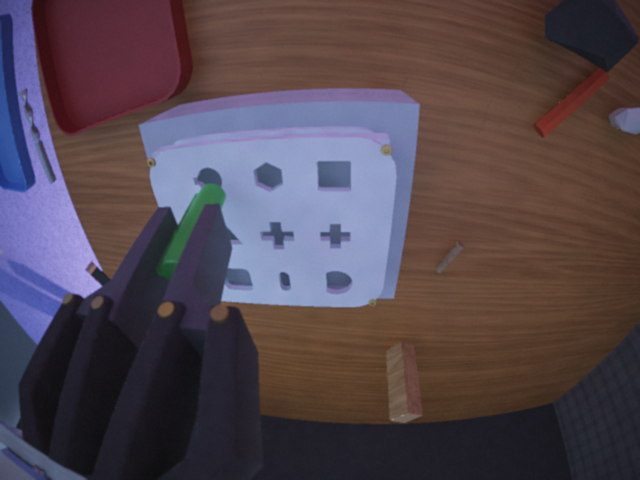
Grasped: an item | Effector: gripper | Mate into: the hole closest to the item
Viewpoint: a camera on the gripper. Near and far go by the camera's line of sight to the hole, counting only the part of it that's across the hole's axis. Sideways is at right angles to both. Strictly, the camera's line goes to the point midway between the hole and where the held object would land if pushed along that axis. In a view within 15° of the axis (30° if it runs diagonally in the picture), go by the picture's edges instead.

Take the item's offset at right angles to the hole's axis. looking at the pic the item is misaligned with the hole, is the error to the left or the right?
to the right
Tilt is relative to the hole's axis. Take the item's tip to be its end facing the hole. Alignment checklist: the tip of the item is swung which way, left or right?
left
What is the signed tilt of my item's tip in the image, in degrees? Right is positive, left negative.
-7.1°
